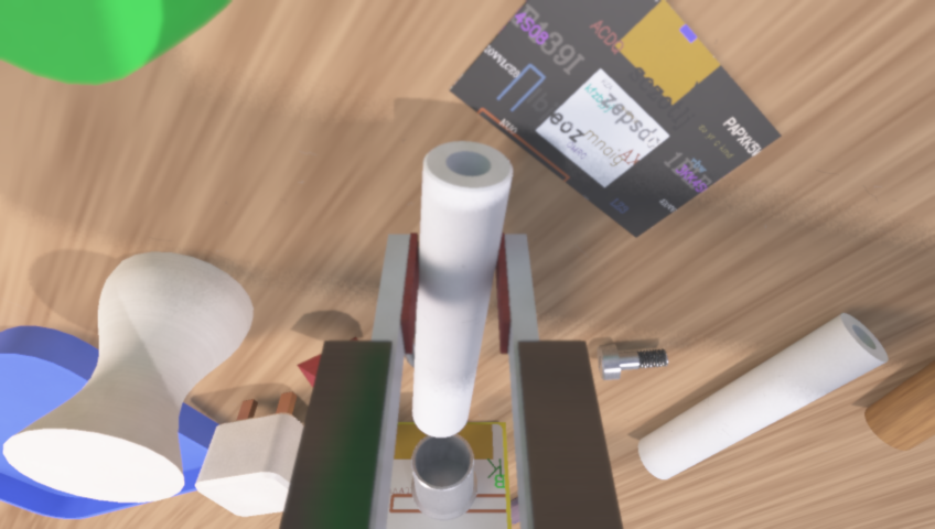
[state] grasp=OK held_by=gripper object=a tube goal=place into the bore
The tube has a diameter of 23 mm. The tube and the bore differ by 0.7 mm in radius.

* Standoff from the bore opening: 0.0299 m
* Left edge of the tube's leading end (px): (412, 412)
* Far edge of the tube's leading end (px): (438, 387)
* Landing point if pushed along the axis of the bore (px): (442, 446)
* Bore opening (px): (442, 459)
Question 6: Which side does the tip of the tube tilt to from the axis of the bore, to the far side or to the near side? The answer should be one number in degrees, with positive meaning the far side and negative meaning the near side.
0
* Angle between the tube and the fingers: 91 deg
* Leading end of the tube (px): (440, 411)
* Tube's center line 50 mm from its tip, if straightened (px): (435, 335)
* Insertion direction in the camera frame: [0.00, 0.72, 0.70]
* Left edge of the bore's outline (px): (415, 461)
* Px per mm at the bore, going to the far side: 2.2
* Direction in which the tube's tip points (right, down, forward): [-0.09, 0.72, 0.69]
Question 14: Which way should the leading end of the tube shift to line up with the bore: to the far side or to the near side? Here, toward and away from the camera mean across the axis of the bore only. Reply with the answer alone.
Near side
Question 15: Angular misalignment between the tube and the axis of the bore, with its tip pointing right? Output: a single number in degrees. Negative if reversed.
-5
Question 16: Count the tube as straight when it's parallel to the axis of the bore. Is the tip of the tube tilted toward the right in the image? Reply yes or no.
no
